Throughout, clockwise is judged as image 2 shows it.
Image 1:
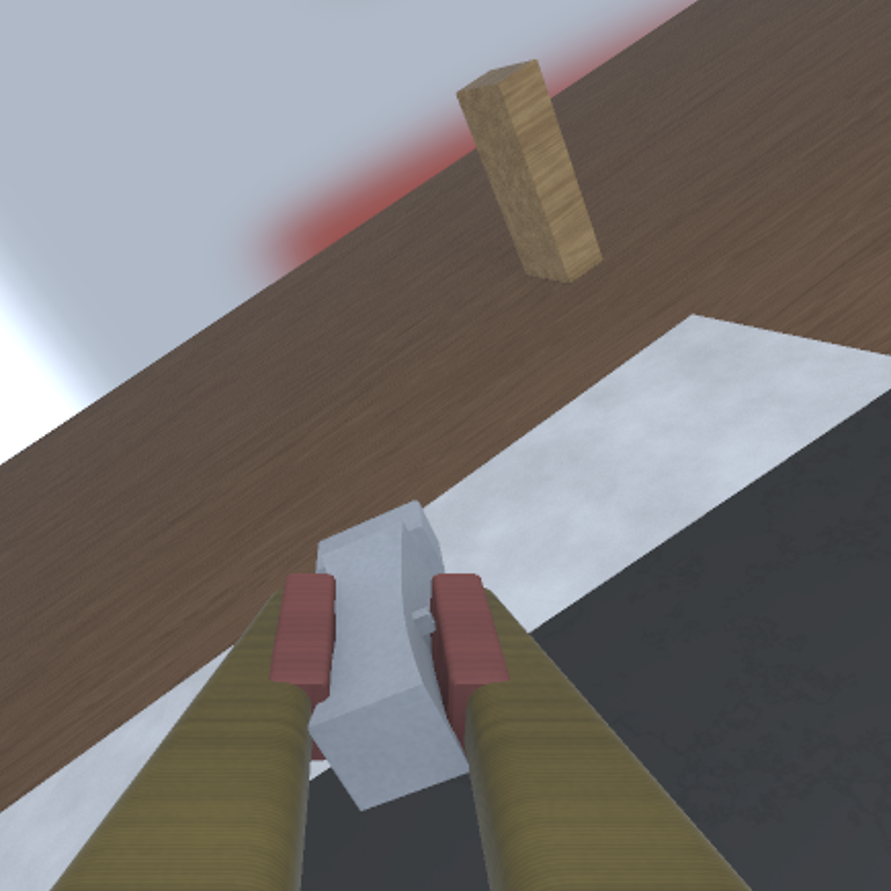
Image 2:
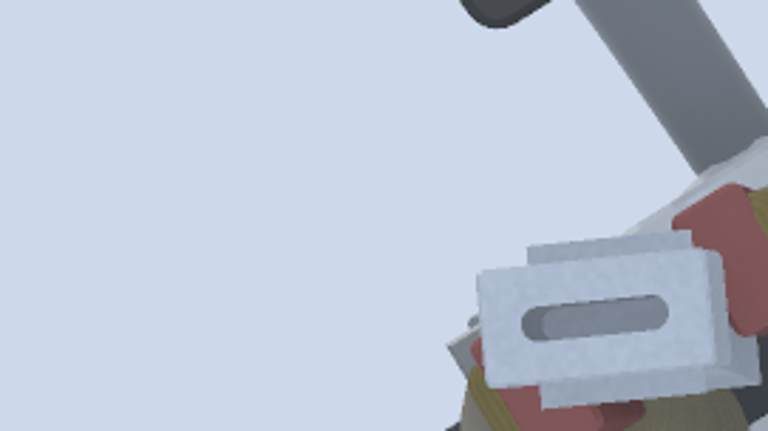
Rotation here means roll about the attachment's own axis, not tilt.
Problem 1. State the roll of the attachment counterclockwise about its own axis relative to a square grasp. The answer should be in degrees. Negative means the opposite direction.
-26
